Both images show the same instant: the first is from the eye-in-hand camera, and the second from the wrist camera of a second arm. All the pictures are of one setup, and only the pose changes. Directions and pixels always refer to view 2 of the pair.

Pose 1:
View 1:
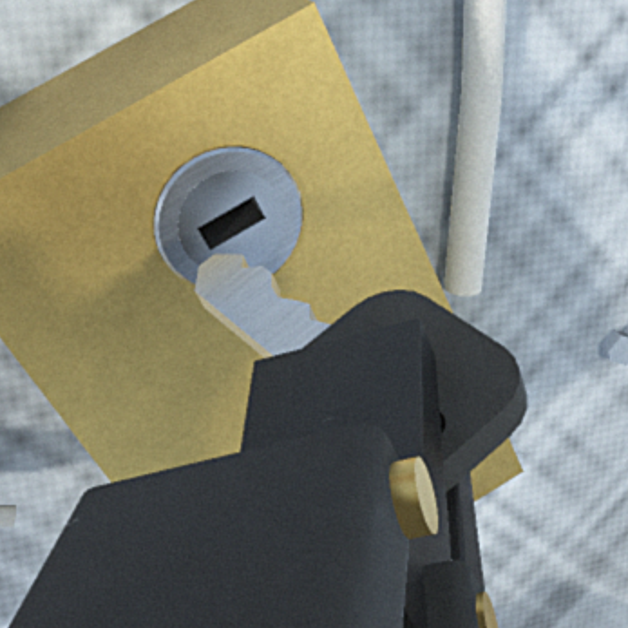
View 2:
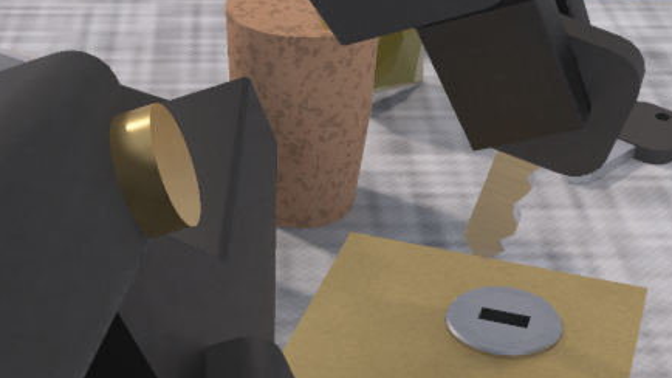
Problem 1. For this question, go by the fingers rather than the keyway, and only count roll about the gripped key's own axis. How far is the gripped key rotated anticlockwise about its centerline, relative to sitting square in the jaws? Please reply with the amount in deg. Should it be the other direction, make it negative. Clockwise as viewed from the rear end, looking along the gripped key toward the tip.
-1
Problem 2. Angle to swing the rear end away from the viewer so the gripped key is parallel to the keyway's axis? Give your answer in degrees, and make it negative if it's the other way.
13
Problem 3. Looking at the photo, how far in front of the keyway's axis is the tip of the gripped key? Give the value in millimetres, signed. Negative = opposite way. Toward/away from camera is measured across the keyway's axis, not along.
-1.8
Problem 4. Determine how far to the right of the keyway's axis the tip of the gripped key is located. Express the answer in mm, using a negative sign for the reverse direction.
-4.8
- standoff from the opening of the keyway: 10.6 mm

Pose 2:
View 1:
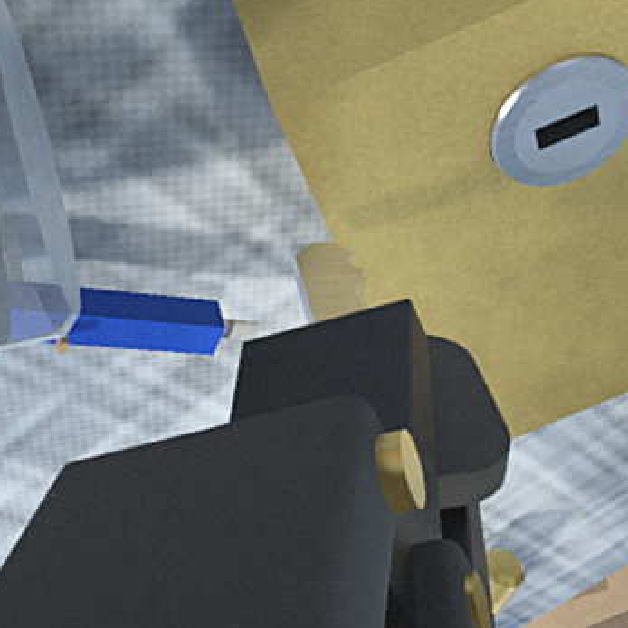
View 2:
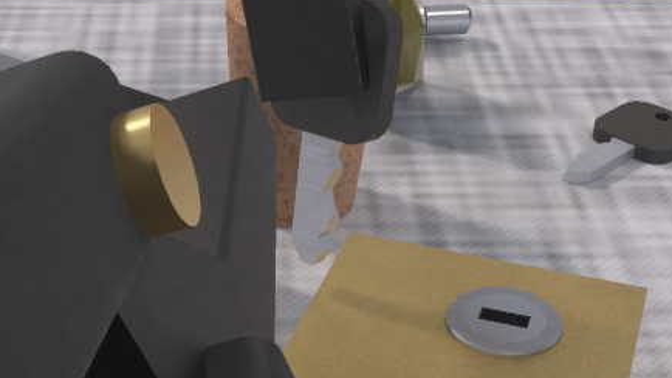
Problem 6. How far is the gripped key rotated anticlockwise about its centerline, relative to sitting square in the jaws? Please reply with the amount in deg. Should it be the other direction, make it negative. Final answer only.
-23
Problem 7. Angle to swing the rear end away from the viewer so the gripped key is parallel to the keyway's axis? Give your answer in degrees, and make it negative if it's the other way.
-14
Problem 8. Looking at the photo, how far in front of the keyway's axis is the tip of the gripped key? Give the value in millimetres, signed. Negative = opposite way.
-6.6
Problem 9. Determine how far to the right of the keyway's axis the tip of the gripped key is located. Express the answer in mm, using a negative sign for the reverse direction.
-31.3
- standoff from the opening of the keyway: 3.3 mm

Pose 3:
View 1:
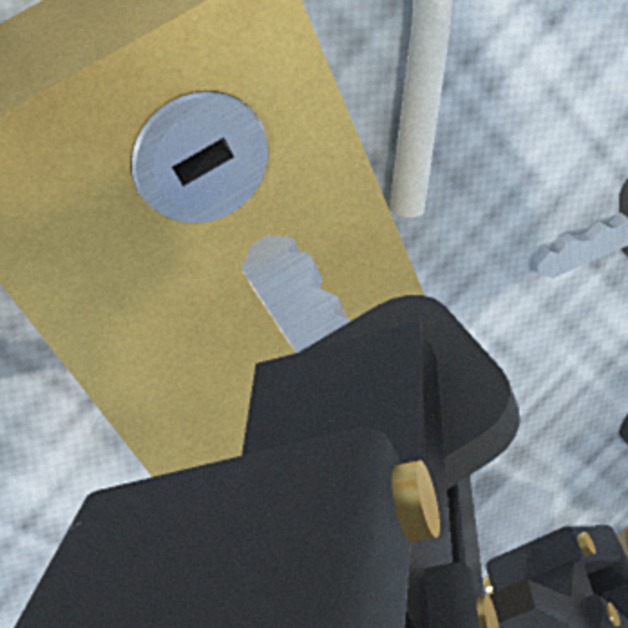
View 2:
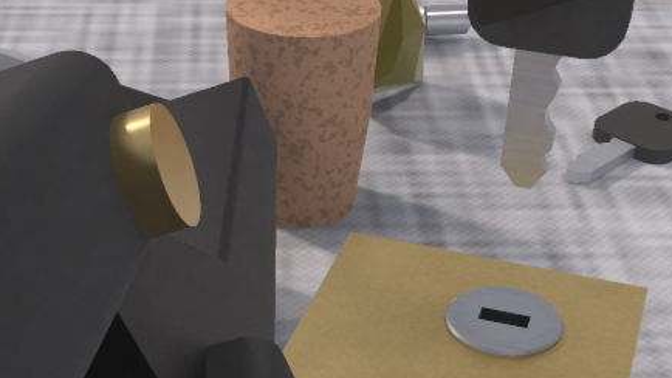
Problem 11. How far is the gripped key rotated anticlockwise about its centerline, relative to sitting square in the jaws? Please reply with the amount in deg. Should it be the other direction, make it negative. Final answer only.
0
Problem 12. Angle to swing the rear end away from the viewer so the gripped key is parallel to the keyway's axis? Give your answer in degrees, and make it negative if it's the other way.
0
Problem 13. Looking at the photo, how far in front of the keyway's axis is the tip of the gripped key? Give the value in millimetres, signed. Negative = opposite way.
0.0
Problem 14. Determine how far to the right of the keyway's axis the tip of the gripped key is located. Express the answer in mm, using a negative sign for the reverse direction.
0.0
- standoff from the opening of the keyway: 24.0 mm
